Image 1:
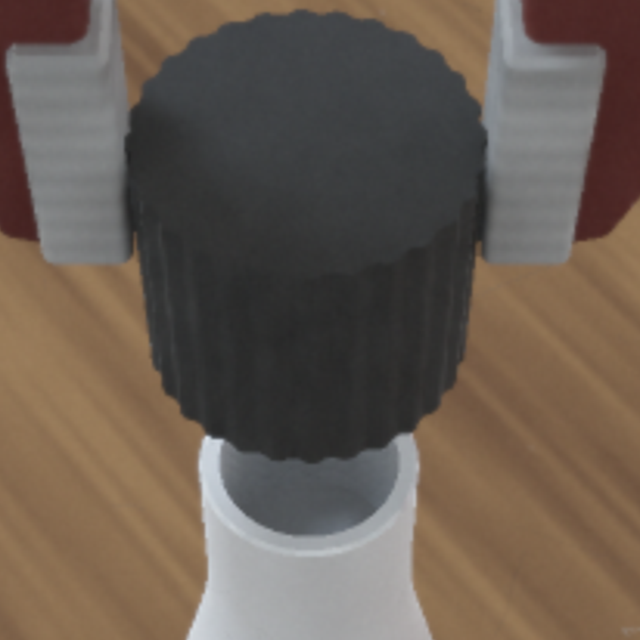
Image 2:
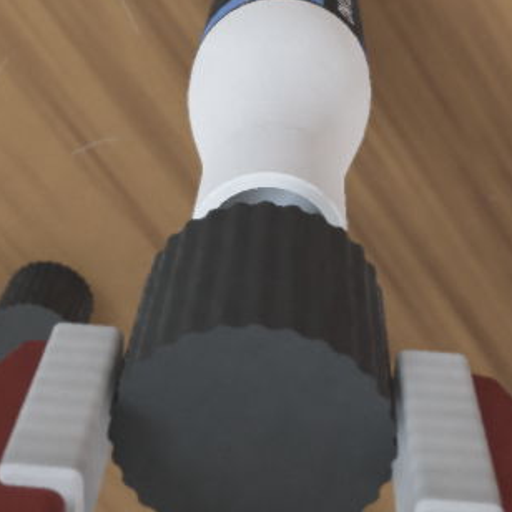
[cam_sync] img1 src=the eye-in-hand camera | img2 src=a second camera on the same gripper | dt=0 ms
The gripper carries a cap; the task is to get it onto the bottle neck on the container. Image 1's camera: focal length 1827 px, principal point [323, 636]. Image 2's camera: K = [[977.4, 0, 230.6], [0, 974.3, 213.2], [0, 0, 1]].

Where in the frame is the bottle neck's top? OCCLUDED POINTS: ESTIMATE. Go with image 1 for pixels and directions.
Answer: [309, 460]
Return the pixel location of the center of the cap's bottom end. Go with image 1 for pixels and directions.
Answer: [307, 332]
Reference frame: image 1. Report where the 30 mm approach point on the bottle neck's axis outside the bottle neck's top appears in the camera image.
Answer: [308, 190]
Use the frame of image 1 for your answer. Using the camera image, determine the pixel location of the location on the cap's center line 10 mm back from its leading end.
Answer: [307, 238]
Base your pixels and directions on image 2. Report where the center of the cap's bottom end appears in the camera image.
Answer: [262, 305]
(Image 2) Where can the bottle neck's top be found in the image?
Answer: [268, 244]
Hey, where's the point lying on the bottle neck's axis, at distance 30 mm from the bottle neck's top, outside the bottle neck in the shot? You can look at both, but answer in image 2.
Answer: [254, 430]
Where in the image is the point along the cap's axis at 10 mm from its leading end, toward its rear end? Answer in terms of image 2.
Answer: [257, 370]
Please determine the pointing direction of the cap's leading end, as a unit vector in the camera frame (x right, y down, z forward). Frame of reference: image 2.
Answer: [0.07, -0.47, 0.88]
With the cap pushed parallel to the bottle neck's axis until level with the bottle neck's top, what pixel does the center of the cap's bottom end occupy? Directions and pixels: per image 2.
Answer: [268, 233]
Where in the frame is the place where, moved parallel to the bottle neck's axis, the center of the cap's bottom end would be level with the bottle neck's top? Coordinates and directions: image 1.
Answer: [308, 445]
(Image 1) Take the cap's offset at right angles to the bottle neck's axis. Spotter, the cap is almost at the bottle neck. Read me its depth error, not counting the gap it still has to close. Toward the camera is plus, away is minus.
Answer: -1.4 mm
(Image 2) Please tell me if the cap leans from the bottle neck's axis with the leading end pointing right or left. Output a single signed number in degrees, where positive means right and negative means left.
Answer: 0
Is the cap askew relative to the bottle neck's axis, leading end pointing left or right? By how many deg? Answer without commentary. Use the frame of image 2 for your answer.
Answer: 0°
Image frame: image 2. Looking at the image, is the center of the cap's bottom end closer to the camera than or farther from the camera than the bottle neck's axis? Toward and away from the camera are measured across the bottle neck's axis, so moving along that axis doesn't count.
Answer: Closer
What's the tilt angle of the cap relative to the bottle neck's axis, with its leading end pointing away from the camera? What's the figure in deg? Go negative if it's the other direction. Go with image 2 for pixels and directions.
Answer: 0
